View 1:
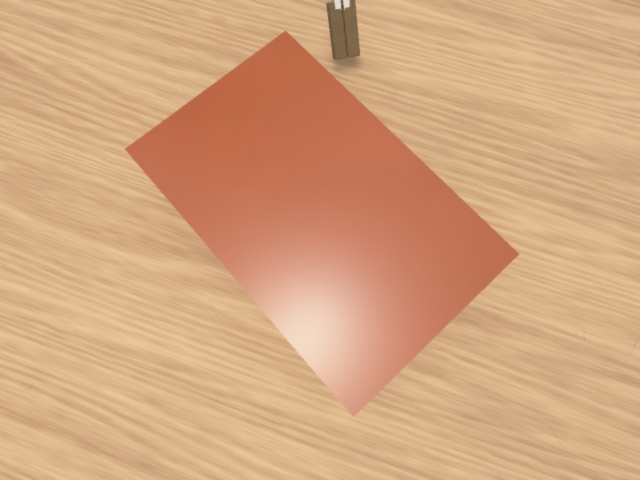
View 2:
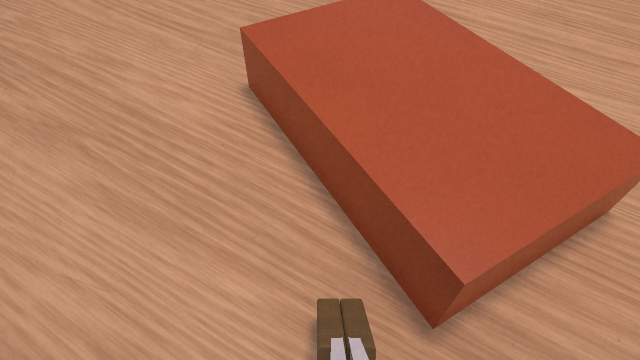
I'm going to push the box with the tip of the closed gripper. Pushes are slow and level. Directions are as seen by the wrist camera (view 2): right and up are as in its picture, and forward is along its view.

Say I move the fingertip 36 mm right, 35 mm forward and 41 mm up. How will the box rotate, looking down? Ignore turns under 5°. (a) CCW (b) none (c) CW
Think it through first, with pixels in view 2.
The push goes from [339, 309] to [409, 201].
In view 2, it goes mostly up.
The center of mass is at [411, 112]. Projected to the push's height, it's at [408, 124].
The push's line passes right of the center of mass.
Pushing up, right of the center of mass, turns it counterclockwise.
Answer: a
